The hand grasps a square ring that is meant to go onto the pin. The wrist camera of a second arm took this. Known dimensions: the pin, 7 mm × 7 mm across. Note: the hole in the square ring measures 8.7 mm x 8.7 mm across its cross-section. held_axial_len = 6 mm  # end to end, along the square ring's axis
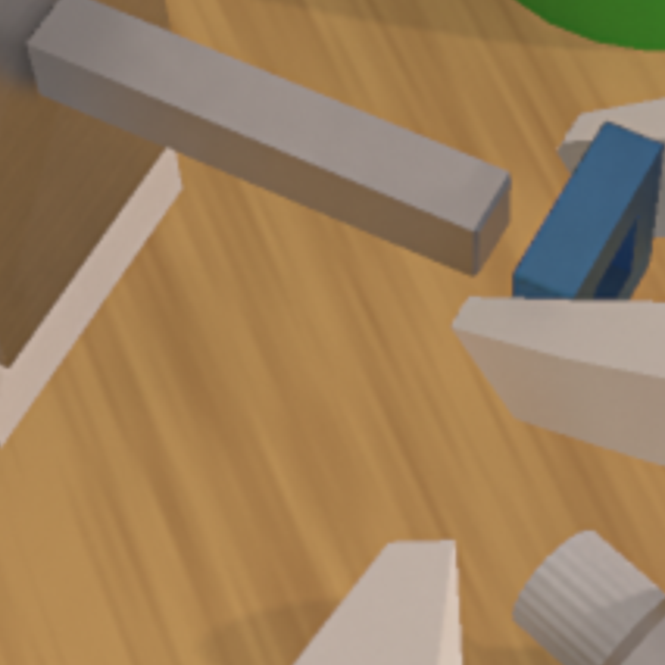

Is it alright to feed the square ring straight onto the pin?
Yes. It's lined up and straight, so slide it straight on.

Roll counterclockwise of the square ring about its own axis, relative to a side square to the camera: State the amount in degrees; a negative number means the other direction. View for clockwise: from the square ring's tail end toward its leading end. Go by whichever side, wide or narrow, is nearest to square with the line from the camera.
-33
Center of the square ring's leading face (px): (555, 256)
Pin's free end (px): (495, 227)
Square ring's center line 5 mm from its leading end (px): (607, 278)
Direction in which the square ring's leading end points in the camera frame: [-0.90, -0.40, 0.19]
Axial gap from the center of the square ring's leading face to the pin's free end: 5.9 mm
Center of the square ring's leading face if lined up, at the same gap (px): (555, 252)
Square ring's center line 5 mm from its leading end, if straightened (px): (607, 278)
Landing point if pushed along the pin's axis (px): (495, 231)
